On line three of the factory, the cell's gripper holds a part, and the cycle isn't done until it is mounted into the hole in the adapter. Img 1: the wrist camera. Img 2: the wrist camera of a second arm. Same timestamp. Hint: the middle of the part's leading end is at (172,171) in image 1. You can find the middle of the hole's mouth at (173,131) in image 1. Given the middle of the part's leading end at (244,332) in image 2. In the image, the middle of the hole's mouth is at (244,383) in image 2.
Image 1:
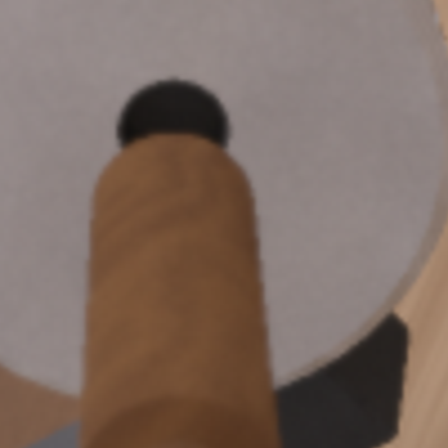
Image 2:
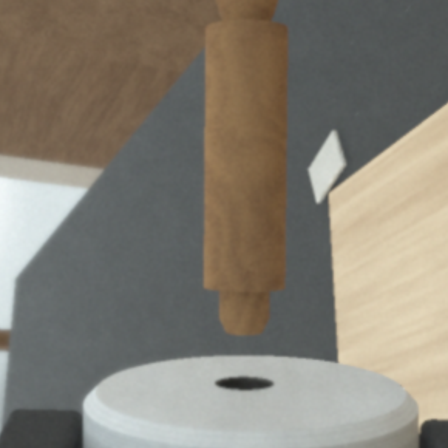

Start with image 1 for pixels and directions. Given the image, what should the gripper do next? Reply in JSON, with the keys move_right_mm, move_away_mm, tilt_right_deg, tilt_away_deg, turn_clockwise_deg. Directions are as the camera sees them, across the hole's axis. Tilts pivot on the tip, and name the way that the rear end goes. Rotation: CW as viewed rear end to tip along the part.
{"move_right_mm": 0.1, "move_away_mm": 0.0, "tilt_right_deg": -1, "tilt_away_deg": 0, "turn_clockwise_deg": 0}
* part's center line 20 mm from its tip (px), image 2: (245,170)
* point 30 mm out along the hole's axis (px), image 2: (244,140)
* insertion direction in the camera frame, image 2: [0.00, 1.00, 0.05]
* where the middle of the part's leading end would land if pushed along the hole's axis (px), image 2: (244,383)
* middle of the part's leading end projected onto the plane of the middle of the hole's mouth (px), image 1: (172,131)
